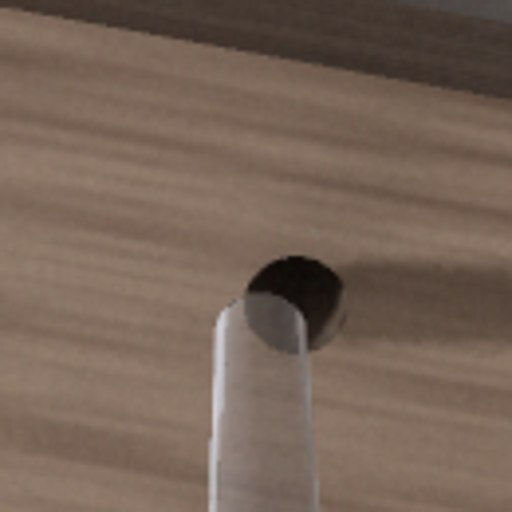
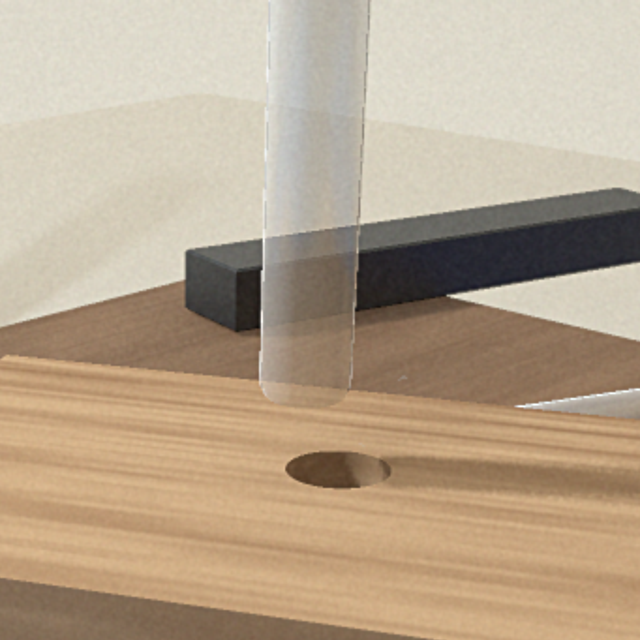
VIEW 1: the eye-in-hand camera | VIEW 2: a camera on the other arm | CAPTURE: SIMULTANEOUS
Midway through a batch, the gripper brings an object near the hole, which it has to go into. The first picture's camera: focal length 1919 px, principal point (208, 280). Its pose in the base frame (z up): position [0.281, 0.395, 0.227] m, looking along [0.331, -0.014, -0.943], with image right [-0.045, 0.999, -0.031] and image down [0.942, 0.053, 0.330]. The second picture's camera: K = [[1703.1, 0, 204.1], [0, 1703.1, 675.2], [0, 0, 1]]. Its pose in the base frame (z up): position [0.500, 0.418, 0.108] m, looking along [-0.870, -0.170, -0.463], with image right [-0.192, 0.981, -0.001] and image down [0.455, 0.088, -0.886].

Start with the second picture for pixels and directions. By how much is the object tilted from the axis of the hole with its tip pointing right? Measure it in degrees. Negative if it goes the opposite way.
-1

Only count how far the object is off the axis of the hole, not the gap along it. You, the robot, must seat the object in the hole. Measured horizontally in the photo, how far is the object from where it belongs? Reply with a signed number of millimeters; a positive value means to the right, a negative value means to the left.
-3.4 mm

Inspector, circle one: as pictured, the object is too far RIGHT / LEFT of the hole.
Left

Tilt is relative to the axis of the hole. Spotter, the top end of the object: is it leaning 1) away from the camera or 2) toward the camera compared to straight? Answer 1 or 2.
2

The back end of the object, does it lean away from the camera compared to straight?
No

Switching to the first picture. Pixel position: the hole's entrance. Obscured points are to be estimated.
(296, 305)

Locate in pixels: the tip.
(260, 330)

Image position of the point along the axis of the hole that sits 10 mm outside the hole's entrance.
(297, 342)

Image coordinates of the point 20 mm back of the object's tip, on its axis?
(262, 426)

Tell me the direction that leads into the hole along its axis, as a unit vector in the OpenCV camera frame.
[0.03, -0.33, 0.94]

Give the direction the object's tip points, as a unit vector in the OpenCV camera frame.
[0.02, -0.38, 0.92]

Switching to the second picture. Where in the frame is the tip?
(304, 393)

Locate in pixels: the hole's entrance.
(338, 469)

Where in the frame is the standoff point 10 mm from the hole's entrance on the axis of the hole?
(342, 368)

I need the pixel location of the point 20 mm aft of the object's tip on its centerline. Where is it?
(312, 180)

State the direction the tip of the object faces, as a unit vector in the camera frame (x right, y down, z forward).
[-0.01, 0.86, 0.51]

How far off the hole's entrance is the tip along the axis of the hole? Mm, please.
7.4 mm

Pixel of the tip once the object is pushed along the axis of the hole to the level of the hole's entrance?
(302, 466)

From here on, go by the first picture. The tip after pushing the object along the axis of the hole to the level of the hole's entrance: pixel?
(261, 303)
